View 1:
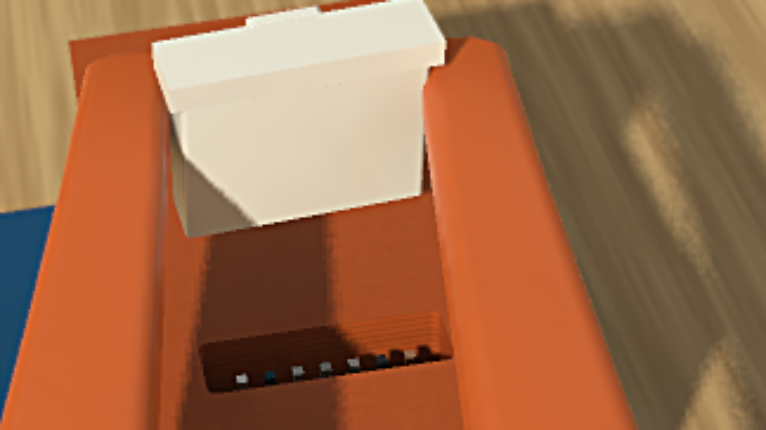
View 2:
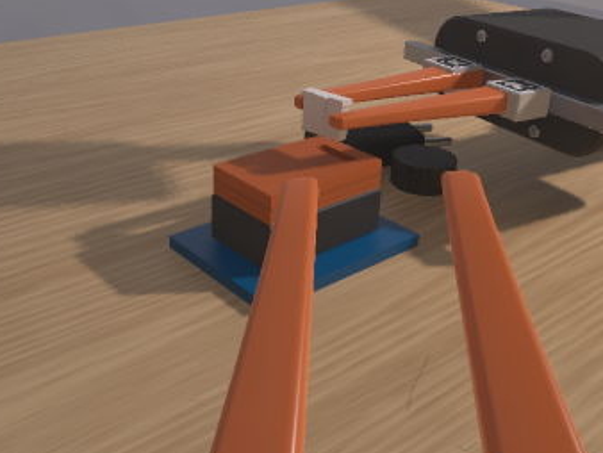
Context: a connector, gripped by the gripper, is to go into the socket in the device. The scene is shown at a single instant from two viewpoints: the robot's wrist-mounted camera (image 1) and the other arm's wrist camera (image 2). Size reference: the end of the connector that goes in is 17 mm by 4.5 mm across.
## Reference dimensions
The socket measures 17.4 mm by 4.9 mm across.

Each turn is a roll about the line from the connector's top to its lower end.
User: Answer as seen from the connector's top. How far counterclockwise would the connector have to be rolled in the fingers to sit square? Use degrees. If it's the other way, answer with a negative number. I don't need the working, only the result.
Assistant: -14.3
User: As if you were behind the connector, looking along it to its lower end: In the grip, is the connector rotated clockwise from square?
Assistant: No
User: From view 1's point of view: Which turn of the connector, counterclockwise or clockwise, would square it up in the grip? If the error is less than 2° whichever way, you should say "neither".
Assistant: Clockwise
